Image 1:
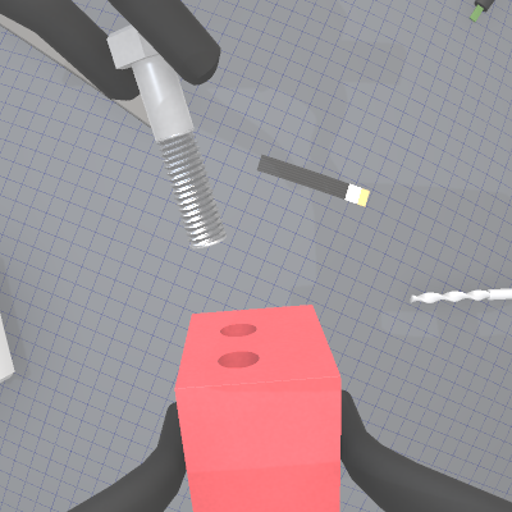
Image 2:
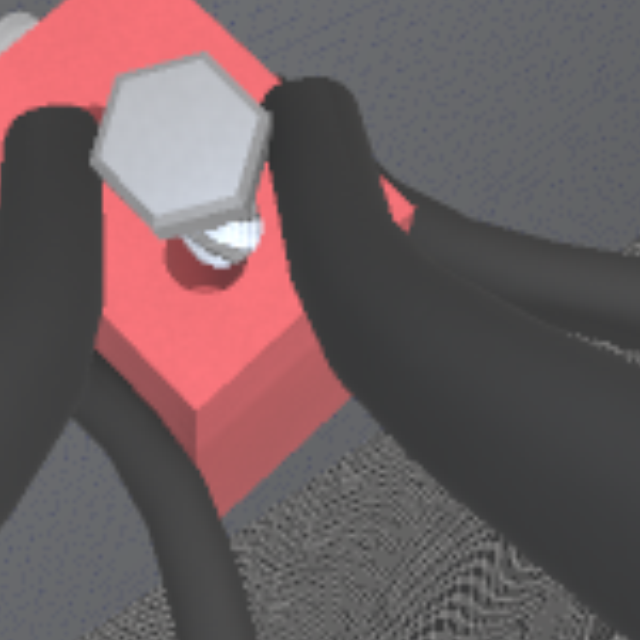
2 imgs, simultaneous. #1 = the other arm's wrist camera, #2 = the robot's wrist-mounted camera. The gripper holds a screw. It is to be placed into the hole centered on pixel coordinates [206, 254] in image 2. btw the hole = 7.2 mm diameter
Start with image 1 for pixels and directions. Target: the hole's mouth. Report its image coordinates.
(238, 359)

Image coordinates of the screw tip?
(208, 241)

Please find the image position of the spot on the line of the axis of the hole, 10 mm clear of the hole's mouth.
(233, 304)

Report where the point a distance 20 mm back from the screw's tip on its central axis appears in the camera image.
(168, 115)

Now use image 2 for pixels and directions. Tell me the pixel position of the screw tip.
(222, 227)

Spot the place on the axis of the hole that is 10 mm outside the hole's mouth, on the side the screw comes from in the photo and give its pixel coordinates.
(206, 214)

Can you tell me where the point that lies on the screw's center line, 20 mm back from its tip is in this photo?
(199, 180)

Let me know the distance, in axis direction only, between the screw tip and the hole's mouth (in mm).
22

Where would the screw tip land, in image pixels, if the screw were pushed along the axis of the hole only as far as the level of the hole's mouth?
(220, 313)

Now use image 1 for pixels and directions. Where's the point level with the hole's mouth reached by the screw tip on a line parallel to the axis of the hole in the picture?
(221, 372)

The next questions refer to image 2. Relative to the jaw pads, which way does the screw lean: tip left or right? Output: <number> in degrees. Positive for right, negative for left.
4.3

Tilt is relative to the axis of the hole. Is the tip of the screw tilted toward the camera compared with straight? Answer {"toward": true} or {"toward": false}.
{"toward": false}

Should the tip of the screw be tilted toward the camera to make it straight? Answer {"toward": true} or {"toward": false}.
{"toward": true}

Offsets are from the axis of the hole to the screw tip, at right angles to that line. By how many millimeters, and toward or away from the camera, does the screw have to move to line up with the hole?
5 mm away from the camera.

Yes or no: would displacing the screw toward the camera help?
No

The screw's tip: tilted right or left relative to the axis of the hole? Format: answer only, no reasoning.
right

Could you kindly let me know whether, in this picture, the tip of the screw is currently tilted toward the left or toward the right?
The tip is tilted toward the right.
